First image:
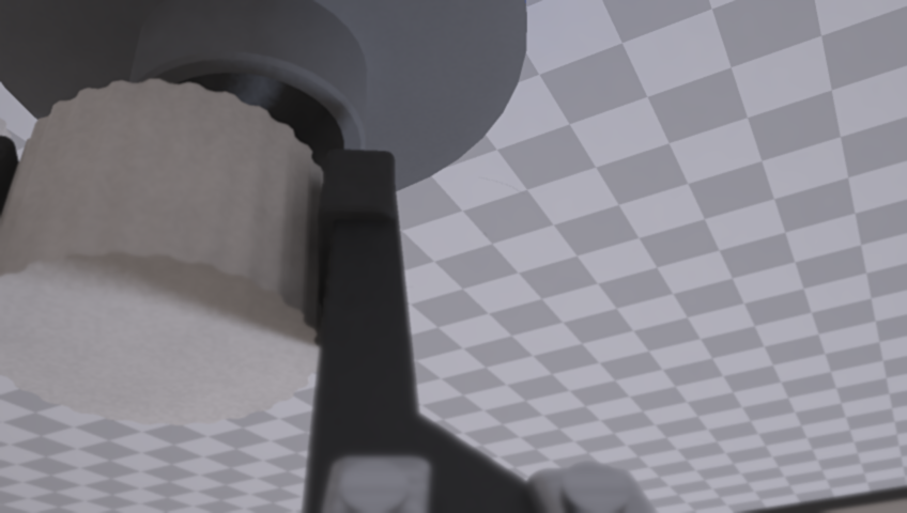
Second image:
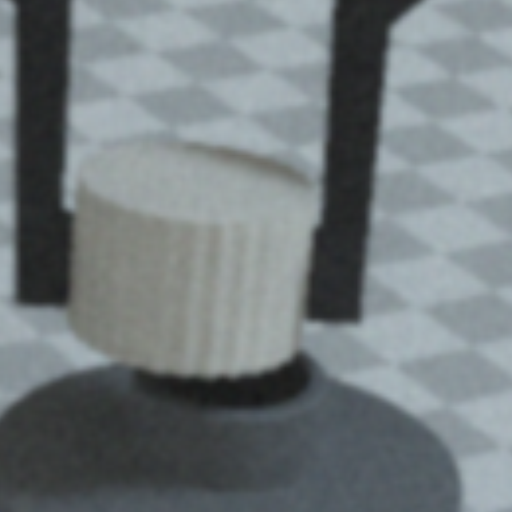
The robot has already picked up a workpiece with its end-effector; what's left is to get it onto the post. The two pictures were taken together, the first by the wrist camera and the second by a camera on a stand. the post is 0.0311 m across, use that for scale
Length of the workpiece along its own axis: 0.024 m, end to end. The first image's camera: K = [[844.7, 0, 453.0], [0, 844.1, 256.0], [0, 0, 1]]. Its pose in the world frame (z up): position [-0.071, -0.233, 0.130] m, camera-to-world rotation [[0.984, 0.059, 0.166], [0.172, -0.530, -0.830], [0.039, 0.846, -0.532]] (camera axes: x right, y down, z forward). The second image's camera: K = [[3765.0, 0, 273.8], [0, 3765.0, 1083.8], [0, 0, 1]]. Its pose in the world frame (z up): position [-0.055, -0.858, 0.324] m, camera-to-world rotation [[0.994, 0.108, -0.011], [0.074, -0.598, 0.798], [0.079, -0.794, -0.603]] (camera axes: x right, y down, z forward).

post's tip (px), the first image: (246, 142)
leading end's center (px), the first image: (180, 189)
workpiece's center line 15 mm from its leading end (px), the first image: (164, 285)
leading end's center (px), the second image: (184, 330)
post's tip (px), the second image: (230, 371)
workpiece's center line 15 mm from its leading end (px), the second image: (192, 237)
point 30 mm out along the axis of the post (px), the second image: (244, 192)
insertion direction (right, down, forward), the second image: [-0.08, 0.79, 0.60]
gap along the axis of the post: 7.1 mm
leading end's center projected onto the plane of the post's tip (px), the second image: (181, 372)
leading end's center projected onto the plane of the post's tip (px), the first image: (188, 146)

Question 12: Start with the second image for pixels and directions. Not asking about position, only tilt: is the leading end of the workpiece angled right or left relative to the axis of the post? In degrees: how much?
1.0 deg left

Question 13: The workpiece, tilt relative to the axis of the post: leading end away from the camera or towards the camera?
towards

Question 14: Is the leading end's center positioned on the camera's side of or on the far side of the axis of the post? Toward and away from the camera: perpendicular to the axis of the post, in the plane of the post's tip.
camera's side

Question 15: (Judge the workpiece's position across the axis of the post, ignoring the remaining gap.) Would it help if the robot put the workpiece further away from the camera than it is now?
Yes
